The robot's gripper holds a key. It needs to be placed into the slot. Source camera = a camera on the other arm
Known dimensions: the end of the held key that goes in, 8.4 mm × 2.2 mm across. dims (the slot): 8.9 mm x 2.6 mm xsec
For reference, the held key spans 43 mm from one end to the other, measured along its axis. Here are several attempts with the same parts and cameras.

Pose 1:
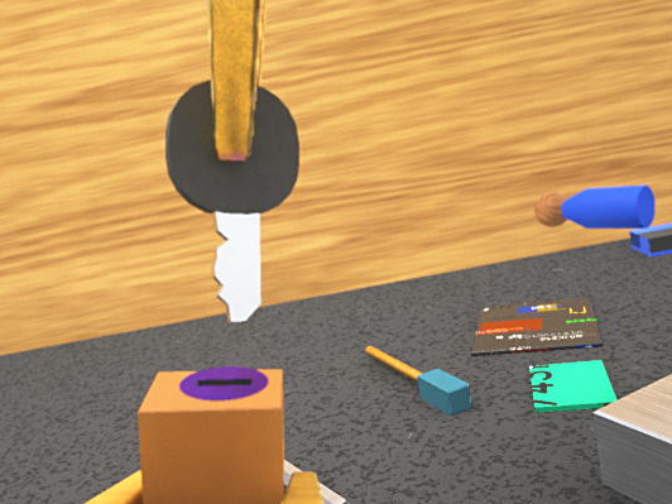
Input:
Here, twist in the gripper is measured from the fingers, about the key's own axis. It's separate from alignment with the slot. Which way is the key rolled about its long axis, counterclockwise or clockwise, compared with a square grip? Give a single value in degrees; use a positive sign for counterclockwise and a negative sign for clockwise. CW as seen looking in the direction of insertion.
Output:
22.5
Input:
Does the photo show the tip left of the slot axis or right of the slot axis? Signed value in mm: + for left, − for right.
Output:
-2.3
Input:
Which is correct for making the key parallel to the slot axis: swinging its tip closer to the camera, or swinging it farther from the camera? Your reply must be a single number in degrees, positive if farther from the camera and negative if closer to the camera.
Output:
16.1
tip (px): [236, 321]
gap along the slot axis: 7.1 mm

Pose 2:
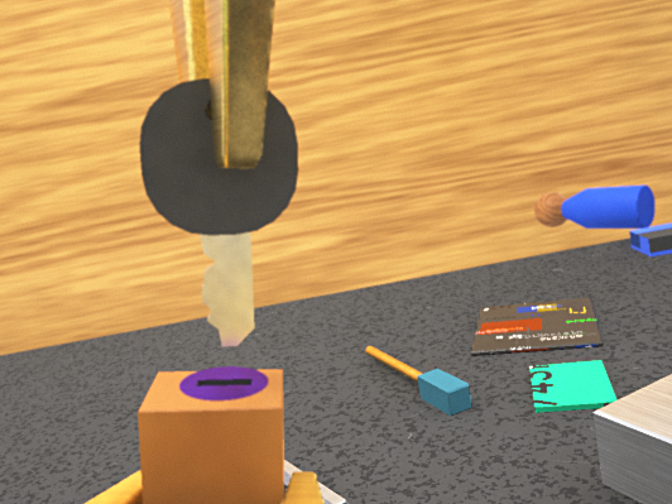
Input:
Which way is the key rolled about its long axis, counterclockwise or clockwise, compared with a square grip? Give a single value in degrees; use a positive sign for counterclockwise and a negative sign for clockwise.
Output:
-24.9
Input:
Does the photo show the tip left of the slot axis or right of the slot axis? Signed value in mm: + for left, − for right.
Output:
-1.1
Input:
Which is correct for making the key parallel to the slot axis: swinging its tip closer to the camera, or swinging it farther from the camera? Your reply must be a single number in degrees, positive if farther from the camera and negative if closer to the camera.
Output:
-1.7
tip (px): [229, 344]
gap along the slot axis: 5.2 mm

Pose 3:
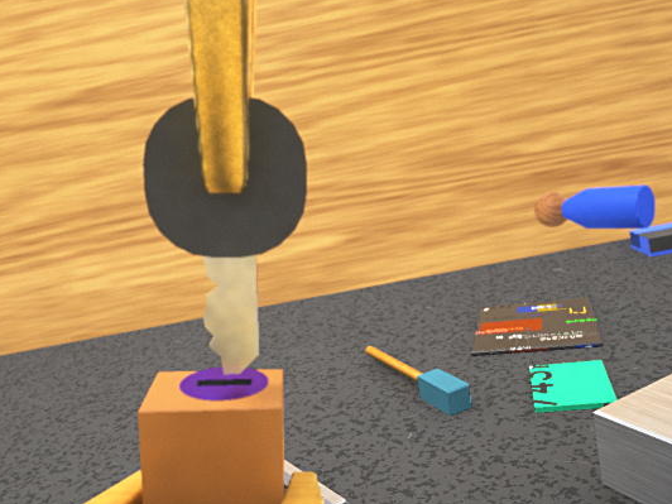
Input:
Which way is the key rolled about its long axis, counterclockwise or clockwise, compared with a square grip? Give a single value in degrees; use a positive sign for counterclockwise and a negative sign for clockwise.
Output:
0.0
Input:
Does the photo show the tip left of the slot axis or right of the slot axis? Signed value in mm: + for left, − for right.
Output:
-1.3
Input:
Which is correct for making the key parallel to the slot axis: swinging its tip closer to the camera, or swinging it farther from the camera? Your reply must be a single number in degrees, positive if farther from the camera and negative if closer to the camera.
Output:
0.0
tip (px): [232, 371]
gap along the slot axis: 2.4 mm

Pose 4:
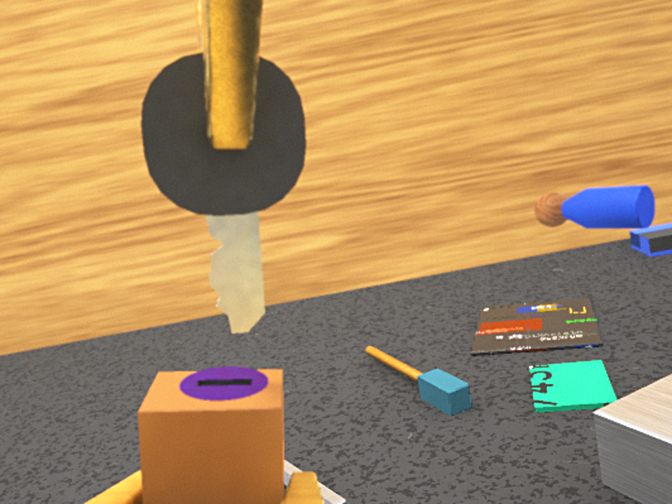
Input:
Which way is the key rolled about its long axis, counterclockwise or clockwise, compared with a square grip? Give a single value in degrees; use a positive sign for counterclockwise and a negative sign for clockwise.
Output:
-8.4
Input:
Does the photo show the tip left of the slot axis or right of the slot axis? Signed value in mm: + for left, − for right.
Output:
-2.7
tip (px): [240, 330]
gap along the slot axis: 8.8 mm

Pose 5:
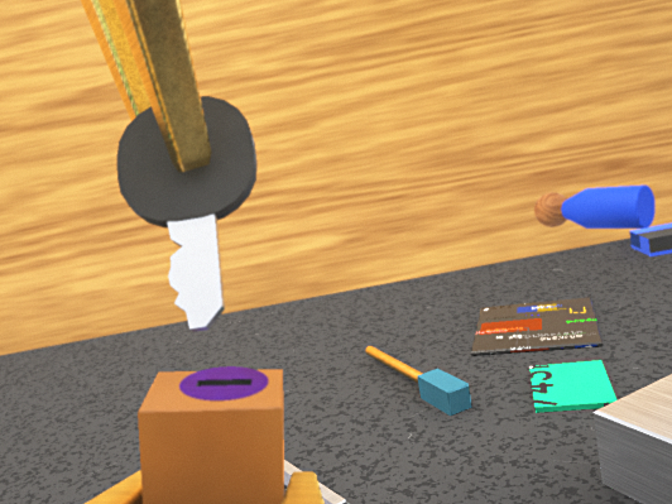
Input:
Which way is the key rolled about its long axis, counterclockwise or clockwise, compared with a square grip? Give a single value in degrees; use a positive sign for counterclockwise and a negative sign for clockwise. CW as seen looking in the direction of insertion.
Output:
-31.8
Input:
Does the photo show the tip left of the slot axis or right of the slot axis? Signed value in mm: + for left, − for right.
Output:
3.7
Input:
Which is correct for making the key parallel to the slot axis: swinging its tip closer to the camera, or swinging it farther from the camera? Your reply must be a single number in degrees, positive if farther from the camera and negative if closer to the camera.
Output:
33.4
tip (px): [199, 329]
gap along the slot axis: 9.1 mm

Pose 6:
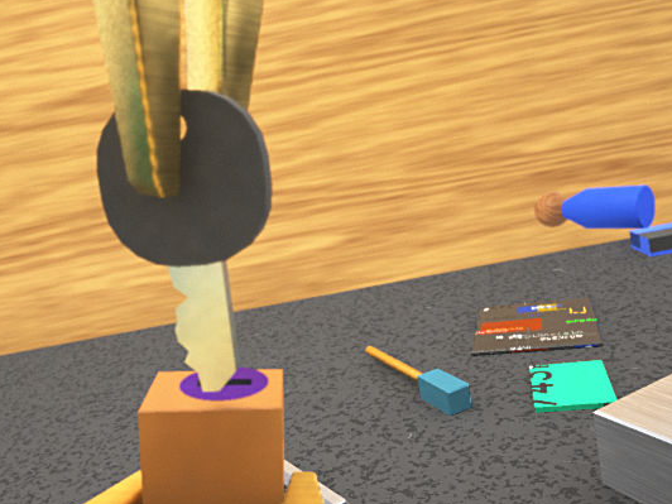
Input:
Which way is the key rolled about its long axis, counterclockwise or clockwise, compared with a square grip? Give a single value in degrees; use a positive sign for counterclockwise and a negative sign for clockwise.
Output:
27.1
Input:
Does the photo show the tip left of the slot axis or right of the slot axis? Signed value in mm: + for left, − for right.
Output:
1.7
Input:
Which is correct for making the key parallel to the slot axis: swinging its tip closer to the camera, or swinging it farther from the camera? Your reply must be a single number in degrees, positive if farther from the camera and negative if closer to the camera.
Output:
1.3
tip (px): [213, 388]
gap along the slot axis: 3.0 mm

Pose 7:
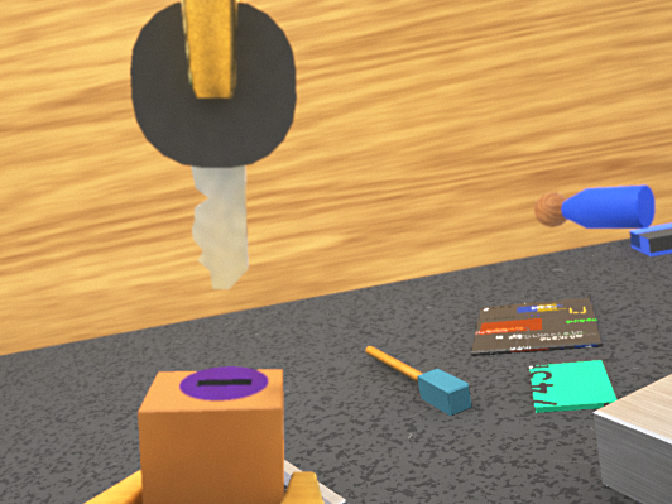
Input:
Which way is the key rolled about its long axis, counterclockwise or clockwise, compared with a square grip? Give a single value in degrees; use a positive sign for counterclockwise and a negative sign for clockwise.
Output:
0.0
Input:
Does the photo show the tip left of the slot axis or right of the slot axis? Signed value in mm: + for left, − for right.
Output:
0.0
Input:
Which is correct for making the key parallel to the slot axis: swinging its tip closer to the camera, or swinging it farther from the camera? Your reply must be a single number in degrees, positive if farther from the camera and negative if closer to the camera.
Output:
0.0
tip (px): [221, 287]
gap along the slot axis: 16.0 mm
